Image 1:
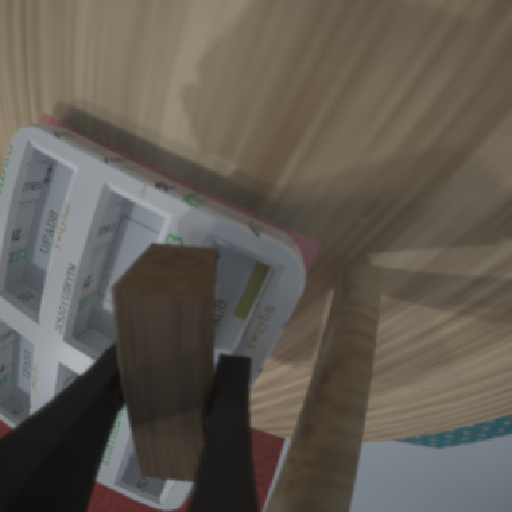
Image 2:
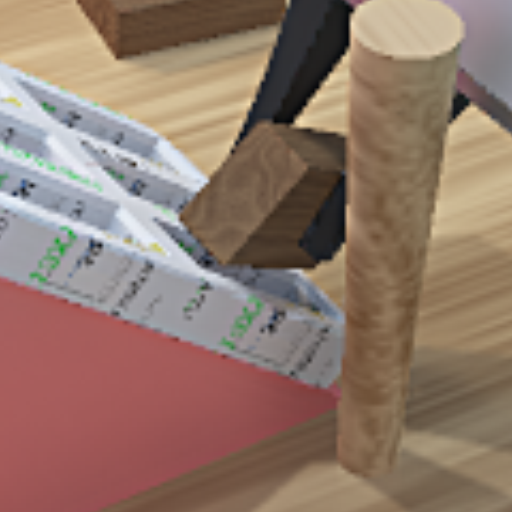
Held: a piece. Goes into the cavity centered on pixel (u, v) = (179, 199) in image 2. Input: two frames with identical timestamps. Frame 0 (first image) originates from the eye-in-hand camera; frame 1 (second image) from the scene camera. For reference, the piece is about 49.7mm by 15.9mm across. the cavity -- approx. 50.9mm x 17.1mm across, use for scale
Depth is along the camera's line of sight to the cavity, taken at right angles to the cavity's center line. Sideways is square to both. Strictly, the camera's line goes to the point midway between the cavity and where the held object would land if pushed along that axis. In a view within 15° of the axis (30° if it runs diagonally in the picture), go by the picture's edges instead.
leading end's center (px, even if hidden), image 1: (184, 334)
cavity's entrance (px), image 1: (107, 287)
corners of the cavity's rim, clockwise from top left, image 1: (108, 190), (163, 219), (114, 366), (68, 339)
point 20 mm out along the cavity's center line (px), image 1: (70, 315)
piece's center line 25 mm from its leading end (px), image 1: (167, 394)
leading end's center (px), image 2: (245, 246)
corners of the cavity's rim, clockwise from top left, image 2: (88, 150), (226, 207), (266, 245), (127, 190)
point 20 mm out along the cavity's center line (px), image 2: (227, 129)
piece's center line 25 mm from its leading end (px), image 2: (315, 165)
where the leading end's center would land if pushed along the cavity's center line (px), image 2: (237, 257)
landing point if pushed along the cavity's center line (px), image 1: (187, 329)
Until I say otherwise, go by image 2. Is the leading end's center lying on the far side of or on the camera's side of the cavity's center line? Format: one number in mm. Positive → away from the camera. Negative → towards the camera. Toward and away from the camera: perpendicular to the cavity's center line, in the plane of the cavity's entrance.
-17
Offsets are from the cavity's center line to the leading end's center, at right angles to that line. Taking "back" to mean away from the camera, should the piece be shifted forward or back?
back
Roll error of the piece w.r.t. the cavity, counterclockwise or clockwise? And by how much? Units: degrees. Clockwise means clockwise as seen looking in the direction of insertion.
counterclockwise, 19.5°
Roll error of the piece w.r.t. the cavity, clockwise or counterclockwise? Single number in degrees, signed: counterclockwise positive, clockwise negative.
+19.5
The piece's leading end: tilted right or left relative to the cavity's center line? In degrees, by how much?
left, 5.7°
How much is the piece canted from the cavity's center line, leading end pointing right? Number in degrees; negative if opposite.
-5.7
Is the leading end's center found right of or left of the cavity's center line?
right
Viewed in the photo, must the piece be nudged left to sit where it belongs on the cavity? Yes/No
Yes
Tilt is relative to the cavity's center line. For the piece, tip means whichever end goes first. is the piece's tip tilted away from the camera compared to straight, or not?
yes
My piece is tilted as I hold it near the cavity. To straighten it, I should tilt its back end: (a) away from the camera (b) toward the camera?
a
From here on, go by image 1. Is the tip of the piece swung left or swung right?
It's swung left.
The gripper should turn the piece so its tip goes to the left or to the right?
So the tip goes to the right.
